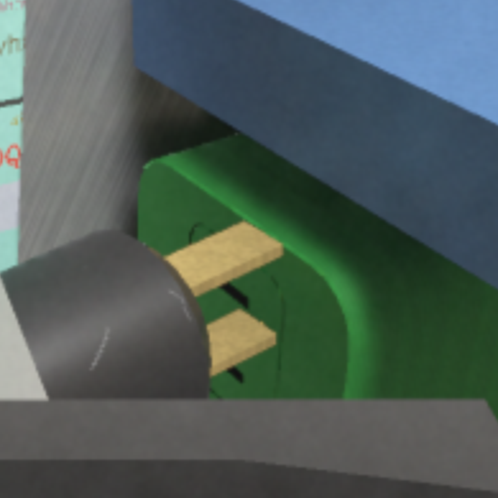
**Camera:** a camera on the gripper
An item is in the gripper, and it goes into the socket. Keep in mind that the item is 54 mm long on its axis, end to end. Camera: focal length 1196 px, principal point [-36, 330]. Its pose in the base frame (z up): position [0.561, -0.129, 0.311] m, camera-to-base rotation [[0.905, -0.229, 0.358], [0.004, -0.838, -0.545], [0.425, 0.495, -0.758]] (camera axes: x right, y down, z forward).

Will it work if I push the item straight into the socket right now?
No. Tilt the item's rear end 5° toward the top of the picture and 3° to the far side, pivoting on its leading end. Shift the item 0.44 cm toward the bottom of the picture and 2.36 cm to the far side. Then guide it straight in.
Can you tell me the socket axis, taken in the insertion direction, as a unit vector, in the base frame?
[1.00, 0.09, 0.00]
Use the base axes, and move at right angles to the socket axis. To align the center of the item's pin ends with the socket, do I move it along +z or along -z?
-z
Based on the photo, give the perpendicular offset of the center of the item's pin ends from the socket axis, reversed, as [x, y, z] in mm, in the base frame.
[1.7, -18.7, -14.9]
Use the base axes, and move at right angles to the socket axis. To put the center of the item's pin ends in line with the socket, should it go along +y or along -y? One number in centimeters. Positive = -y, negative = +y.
1.87
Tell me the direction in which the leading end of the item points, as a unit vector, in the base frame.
[0.99, 0.13, -0.10]
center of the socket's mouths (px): [231, 330]
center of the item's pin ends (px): [262, 282]
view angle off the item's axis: 55°
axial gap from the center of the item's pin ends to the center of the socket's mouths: 0.73 cm
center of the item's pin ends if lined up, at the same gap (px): [186, 346]
